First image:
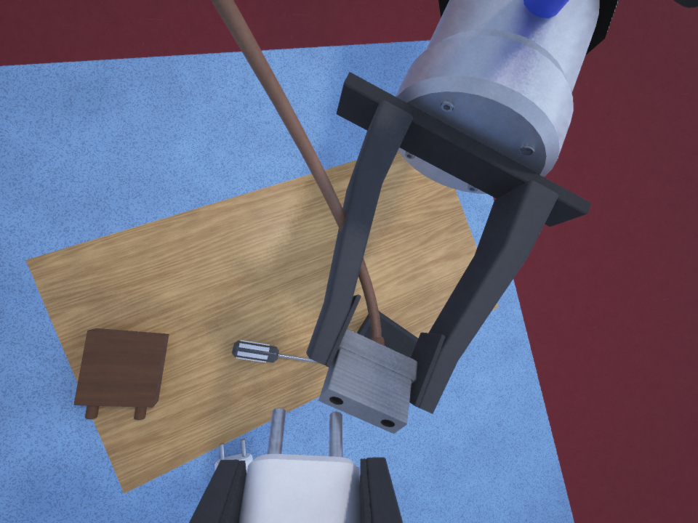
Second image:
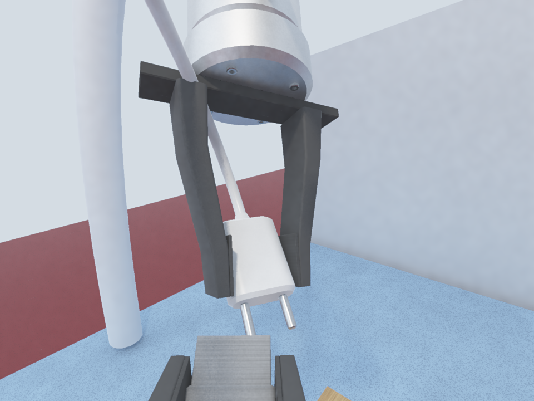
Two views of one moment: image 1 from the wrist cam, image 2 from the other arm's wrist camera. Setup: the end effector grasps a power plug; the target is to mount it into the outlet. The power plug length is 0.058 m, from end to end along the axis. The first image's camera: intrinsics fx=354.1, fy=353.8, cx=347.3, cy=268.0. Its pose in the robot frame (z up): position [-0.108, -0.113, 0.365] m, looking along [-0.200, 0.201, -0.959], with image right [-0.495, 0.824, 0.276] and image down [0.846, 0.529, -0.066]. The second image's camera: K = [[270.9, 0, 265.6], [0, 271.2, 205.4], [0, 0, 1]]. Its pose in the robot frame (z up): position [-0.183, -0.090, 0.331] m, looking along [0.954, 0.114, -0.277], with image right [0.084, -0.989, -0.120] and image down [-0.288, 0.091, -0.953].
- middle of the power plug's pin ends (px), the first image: x=308, y=411
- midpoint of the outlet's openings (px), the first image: x=362, y=412
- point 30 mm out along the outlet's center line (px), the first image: x=340, y=516
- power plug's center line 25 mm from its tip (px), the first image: x=302, y=499
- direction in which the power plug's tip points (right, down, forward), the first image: [-0.02, -0.72, 0.69]
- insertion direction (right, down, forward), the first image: [0.22, -0.63, 0.74]
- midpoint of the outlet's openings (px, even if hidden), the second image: x=234, y=337
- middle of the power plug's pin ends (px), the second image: x=272, y=333
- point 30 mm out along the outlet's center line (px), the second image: x=238, y=268
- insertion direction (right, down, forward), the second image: [0.01, 0.81, -0.59]
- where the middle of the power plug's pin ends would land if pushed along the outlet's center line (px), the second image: x=272, y=341
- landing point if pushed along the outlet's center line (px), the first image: x=310, y=403

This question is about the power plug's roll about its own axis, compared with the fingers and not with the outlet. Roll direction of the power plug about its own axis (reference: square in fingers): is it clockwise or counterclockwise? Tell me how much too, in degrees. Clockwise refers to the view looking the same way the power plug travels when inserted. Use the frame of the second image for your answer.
clockwise, 12°

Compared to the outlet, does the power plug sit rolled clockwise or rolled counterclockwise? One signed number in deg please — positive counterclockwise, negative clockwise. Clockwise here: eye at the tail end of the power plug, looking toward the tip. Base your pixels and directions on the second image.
10

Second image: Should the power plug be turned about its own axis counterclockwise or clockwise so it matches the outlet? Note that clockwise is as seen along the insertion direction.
clockwise

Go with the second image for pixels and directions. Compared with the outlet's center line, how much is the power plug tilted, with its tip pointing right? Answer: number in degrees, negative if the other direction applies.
15

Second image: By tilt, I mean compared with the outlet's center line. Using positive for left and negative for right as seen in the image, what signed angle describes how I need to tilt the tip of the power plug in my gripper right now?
15°

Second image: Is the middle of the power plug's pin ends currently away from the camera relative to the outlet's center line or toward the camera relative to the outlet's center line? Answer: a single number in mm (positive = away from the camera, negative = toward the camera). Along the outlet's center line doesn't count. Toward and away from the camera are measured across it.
8.0
